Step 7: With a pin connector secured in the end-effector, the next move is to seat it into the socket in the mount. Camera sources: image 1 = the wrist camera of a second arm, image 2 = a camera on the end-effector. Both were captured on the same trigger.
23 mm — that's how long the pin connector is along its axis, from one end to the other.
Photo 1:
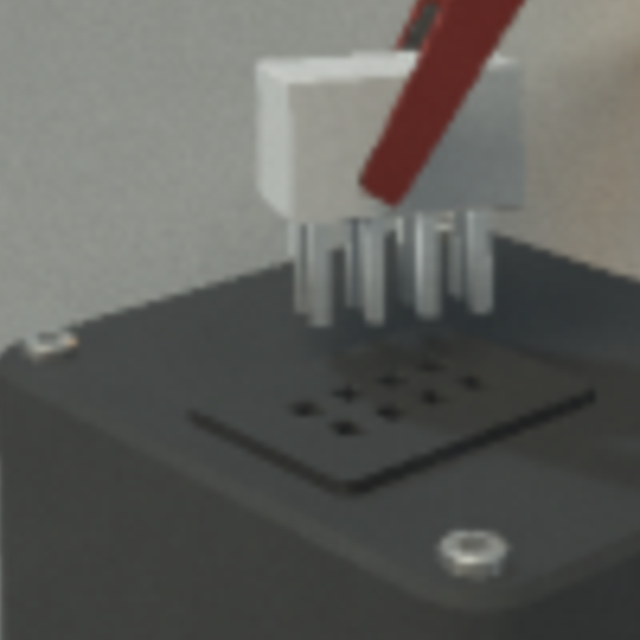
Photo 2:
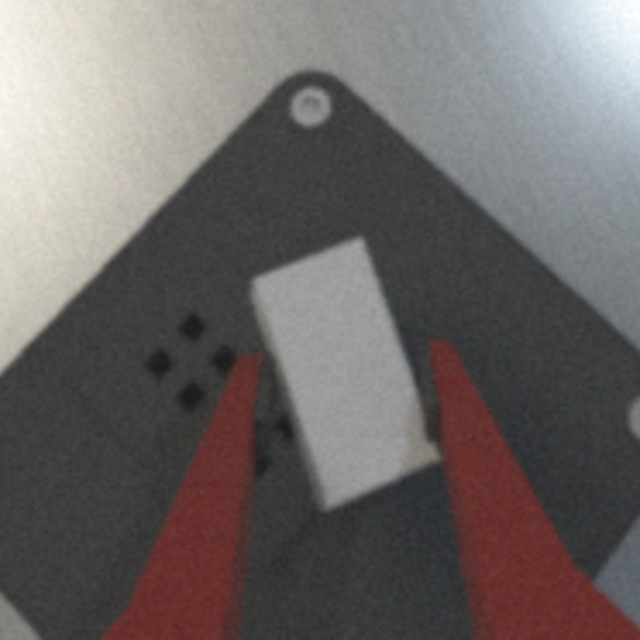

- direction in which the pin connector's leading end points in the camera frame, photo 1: [0.04, 0.99, 0.15]
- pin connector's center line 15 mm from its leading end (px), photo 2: [339, 374]

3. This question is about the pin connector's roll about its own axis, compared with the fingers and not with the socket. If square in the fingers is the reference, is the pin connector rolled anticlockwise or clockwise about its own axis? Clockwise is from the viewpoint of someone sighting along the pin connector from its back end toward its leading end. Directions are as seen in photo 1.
anticlockwise
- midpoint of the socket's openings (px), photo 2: [224, 394]
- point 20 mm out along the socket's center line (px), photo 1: [396, 173]
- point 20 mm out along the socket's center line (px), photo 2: [206, 390]

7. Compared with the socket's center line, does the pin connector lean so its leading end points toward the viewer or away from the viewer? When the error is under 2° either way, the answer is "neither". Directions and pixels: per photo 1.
toward

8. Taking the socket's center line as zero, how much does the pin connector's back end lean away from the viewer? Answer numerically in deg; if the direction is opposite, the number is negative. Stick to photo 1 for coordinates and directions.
+5

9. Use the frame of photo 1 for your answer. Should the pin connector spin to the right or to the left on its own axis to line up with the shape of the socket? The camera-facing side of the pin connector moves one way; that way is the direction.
right
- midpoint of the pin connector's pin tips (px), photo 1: [392, 310]
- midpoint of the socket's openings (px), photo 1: [392, 394]
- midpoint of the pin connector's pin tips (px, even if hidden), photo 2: [328, 385]
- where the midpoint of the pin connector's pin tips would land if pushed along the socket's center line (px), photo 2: [328, 386]

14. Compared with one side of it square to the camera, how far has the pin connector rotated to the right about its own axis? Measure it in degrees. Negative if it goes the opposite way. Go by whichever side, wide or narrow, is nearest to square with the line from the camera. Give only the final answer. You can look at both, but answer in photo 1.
+18

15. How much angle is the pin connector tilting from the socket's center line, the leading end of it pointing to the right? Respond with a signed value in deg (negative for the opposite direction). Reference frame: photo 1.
+2

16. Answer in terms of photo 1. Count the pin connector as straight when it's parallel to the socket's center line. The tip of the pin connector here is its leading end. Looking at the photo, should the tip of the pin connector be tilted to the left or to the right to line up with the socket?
To the left.
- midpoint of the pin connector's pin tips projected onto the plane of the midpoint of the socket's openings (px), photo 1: [391, 344]
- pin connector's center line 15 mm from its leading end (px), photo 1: [388, 149]

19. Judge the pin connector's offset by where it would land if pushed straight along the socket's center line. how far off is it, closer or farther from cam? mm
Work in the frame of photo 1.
farther, 11.6 mm

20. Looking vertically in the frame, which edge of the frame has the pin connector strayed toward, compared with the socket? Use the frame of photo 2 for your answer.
The top edge

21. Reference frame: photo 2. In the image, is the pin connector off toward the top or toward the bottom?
Top
